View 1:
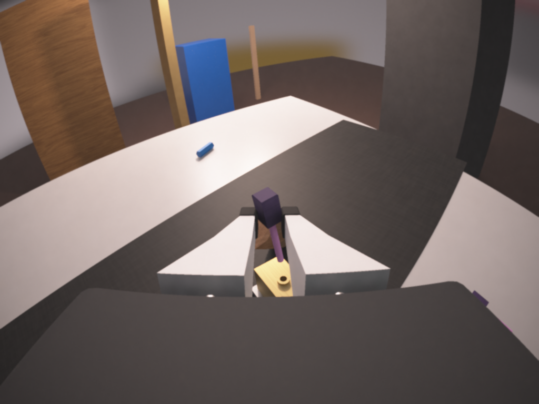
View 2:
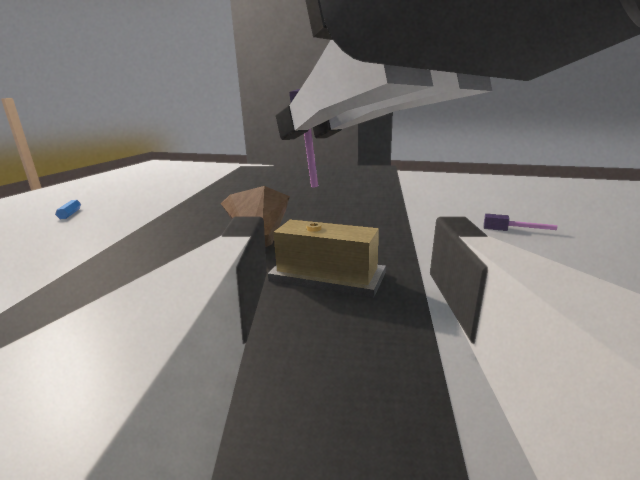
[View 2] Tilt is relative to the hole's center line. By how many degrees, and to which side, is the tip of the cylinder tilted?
5° to the right
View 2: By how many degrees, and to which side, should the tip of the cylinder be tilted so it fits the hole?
5° to the left
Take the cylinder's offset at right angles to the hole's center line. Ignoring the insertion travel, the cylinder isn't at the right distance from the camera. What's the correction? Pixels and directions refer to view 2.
Move it farther from the camera.
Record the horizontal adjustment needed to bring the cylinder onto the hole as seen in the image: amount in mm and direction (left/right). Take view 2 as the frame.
1 mm left
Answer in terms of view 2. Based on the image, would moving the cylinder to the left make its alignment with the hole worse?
No
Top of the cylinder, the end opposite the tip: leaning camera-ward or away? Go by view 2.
Camera-ward
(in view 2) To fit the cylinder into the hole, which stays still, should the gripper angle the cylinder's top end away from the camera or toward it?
Angle the top end 4 degrees away from the camera.
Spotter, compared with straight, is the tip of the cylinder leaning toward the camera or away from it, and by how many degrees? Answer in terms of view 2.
Away from the camera, 4°
